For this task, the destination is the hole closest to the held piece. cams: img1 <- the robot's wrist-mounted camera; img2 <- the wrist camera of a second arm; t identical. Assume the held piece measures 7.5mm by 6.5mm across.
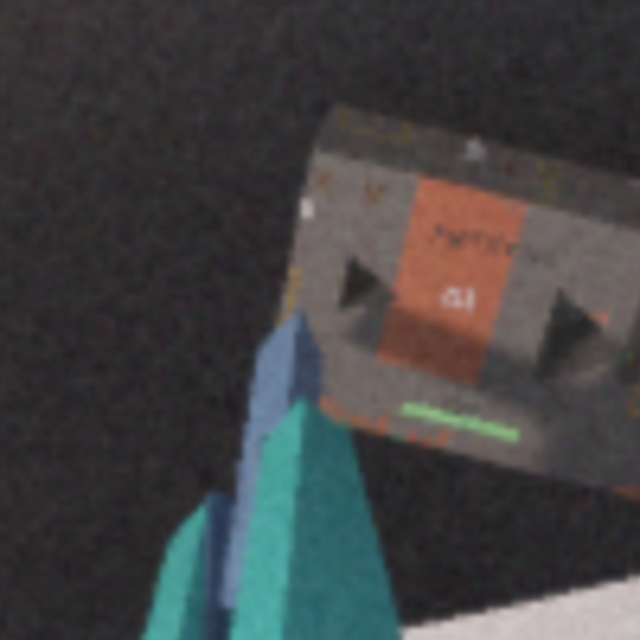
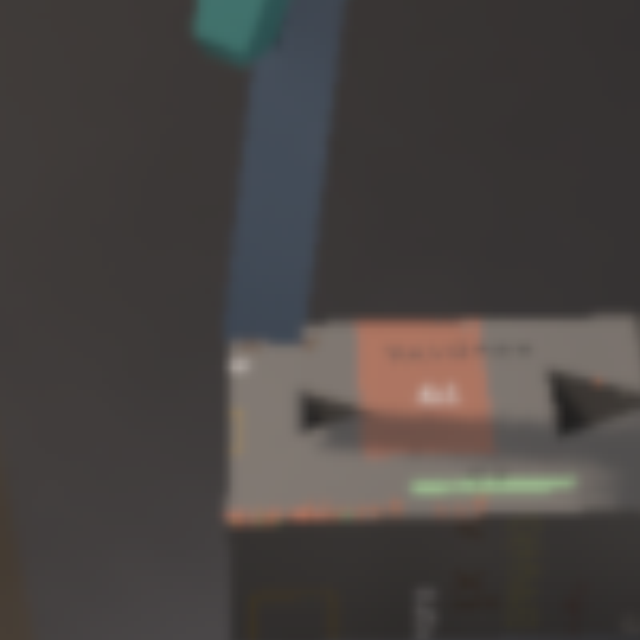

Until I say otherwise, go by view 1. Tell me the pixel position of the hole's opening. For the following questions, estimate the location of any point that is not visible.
(363, 291)

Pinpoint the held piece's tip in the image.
(294, 338)

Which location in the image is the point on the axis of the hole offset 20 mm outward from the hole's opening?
(336, 381)

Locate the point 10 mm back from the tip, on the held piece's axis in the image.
(288, 383)

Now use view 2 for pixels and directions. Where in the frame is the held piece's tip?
(261, 333)

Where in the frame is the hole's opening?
(326, 408)

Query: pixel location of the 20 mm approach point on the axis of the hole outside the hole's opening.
(325, 224)

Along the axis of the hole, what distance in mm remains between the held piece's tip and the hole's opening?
9.9 mm

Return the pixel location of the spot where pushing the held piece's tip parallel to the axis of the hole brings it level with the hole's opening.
(262, 423)

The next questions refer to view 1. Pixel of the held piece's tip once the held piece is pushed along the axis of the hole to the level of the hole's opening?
(309, 295)

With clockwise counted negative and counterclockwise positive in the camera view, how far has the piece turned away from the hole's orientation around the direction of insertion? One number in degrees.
-27°

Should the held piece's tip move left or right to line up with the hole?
Right

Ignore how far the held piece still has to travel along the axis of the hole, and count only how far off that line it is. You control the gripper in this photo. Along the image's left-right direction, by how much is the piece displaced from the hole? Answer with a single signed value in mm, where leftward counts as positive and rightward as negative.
+5.9 mm

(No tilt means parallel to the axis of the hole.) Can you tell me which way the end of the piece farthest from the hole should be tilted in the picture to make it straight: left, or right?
Left

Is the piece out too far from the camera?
Yes

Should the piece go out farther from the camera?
No
